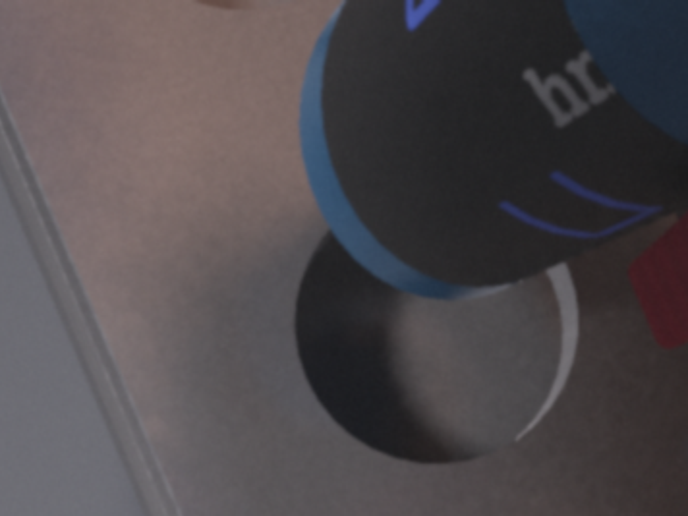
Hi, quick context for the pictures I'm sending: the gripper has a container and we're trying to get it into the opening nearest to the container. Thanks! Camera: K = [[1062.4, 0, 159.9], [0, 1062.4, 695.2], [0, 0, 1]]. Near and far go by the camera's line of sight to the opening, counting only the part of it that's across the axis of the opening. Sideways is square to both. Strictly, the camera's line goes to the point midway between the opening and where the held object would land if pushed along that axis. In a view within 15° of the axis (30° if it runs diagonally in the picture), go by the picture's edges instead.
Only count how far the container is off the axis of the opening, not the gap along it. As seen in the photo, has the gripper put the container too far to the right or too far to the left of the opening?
It has put it too far to the left.
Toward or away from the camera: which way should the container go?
Toward the camera
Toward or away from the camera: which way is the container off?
Away from the camera
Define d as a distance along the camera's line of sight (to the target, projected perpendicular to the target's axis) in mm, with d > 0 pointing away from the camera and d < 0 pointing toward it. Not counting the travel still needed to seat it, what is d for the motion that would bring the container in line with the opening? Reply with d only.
-6.2
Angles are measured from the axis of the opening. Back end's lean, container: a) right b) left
a
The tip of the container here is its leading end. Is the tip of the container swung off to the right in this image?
No.
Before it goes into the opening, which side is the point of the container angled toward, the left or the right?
It's angled toward the left.
